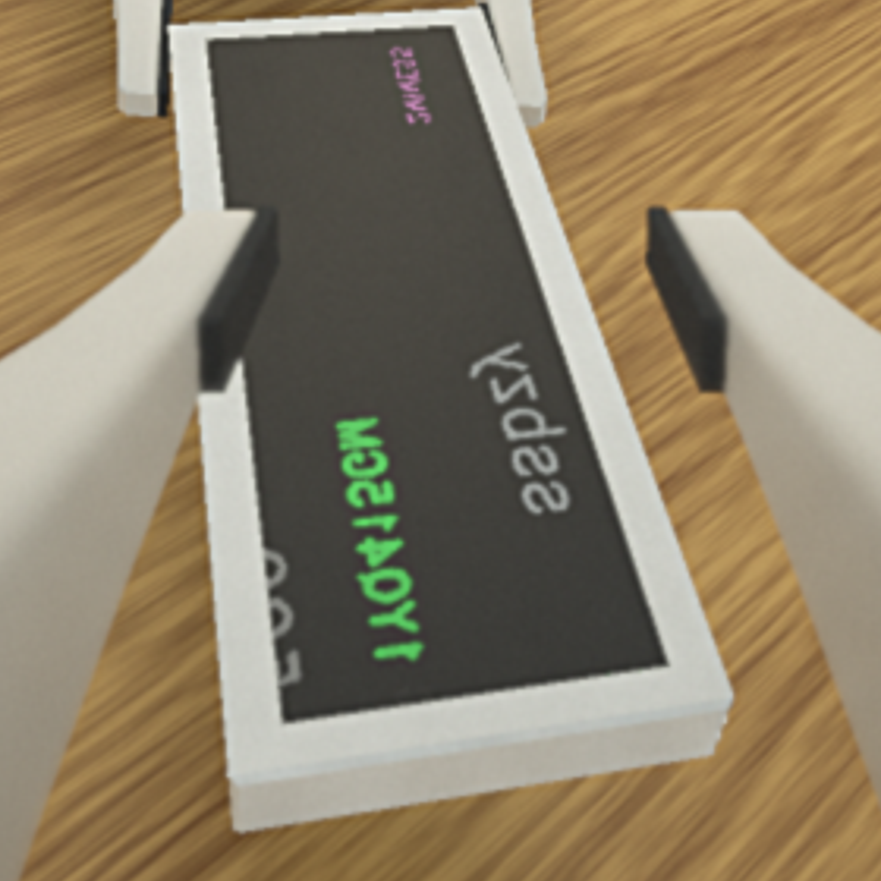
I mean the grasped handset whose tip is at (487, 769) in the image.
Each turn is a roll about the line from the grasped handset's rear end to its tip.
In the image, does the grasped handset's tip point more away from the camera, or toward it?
Toward

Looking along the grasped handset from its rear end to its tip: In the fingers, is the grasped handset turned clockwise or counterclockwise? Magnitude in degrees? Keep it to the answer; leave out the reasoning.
4° clockwise
